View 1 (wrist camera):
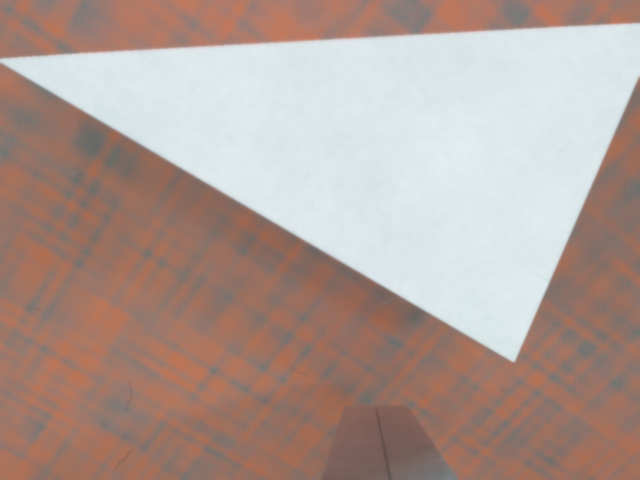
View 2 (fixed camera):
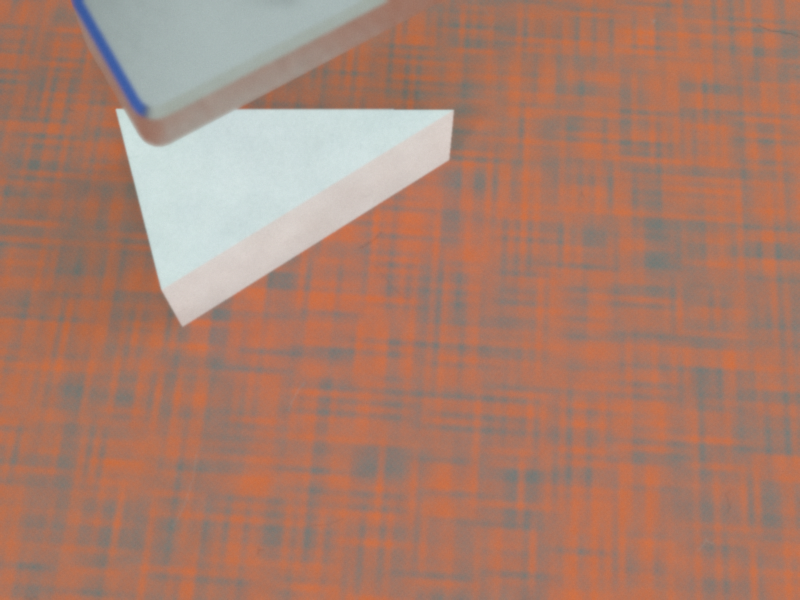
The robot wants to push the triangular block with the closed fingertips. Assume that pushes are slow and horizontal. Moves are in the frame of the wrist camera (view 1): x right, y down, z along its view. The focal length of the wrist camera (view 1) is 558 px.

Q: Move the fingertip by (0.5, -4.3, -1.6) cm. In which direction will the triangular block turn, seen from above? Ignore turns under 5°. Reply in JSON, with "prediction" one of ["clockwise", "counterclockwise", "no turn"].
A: {"prediction": "counterclockwise"}

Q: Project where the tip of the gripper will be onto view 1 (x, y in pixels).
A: (412, 193)

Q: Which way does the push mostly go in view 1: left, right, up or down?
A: up

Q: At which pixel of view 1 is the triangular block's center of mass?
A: (386, 145)
